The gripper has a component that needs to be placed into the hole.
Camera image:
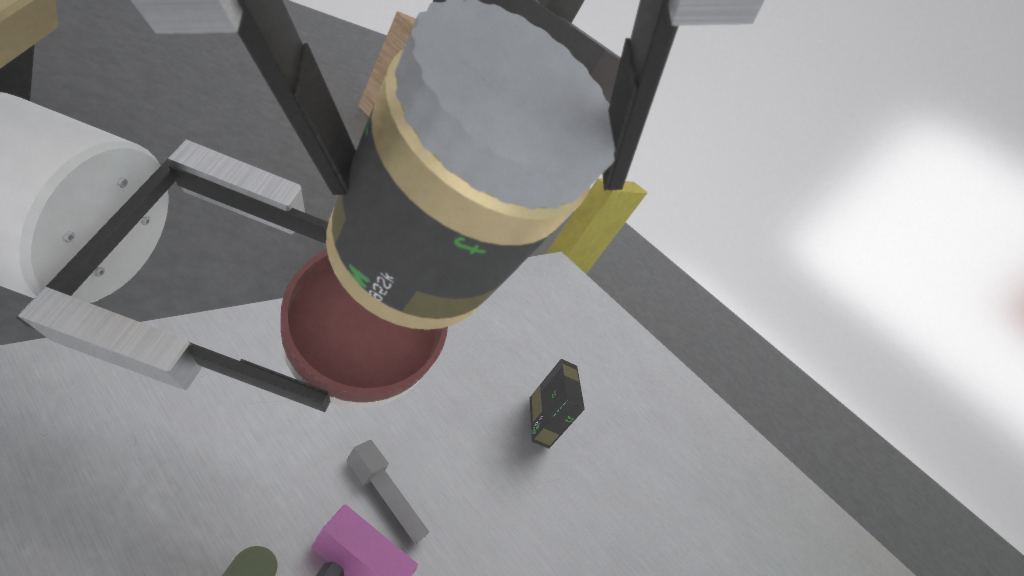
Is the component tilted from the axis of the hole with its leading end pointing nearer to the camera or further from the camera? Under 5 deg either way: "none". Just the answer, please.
Nearer
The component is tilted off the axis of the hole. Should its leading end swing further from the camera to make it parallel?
Yes
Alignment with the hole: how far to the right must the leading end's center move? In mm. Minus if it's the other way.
-6.5
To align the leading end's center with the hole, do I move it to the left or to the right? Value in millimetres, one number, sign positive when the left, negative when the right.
6.5
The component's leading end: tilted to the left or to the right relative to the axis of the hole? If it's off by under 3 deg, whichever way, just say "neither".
Left
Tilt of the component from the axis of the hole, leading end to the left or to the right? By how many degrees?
Left, 6 deg
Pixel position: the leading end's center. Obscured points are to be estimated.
(412, 254)
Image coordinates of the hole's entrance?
(369, 313)
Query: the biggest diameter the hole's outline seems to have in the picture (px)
155 px
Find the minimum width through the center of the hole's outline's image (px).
139 px
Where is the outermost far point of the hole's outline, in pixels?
(395, 254)
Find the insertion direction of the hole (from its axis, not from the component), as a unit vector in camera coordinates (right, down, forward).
[-0.38, 0.41, 0.83]
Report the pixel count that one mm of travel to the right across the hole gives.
2.2
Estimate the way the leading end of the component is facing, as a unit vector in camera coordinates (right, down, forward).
[-0.48, 0.47, 0.74]
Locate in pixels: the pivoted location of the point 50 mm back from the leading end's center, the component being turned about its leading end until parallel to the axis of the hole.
(449, 173)
